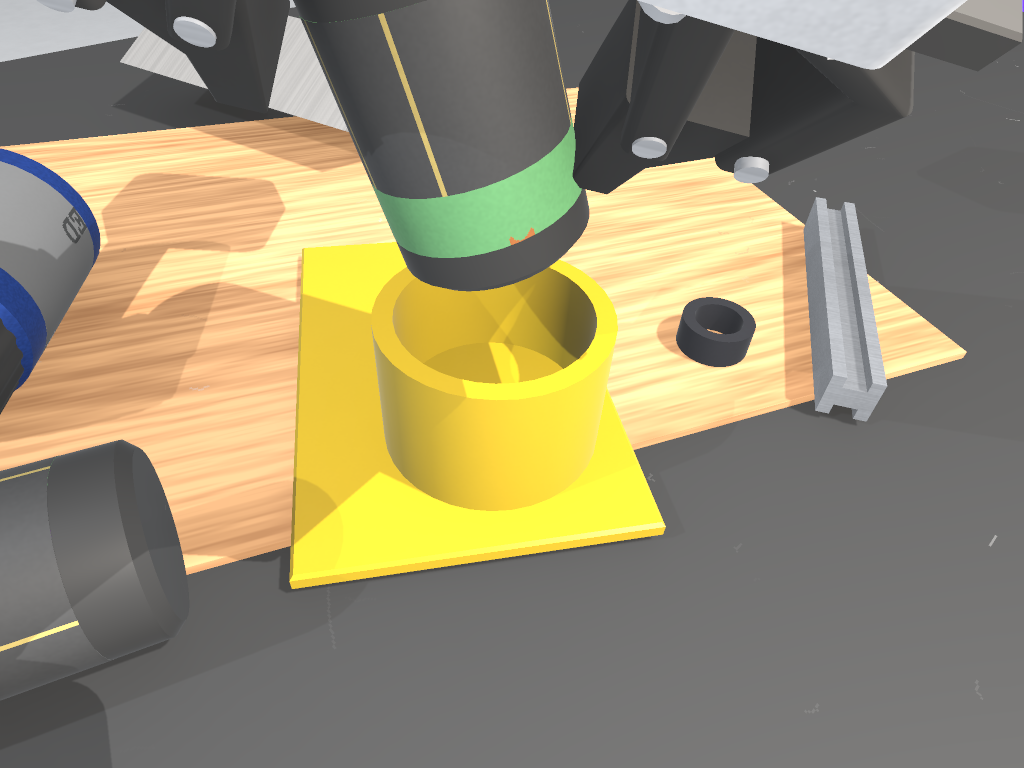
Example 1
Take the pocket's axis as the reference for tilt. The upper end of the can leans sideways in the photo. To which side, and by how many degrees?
Left, 17°
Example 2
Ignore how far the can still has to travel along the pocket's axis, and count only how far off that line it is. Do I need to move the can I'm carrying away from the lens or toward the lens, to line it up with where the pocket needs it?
I need to move it toward the lens.
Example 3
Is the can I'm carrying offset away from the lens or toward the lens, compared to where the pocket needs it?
It's offset away from the lens.
